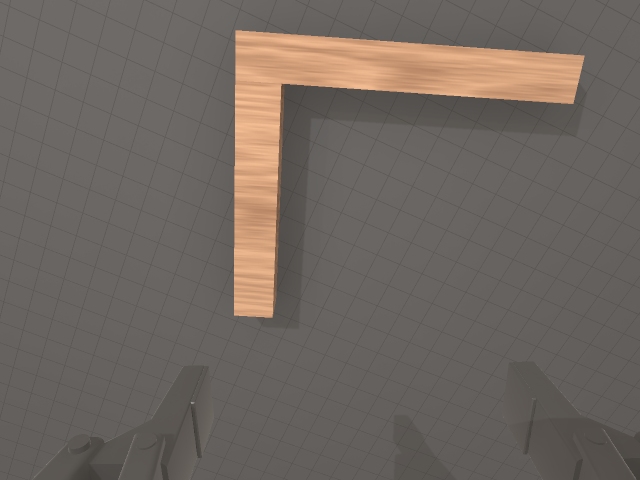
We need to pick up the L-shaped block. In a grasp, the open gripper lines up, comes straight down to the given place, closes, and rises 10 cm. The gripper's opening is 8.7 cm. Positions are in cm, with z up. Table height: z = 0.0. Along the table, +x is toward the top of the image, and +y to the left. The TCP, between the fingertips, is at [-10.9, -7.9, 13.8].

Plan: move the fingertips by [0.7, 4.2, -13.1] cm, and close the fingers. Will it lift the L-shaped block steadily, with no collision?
Yes

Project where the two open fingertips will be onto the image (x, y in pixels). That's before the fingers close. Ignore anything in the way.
[185, 230] and [343, 228]
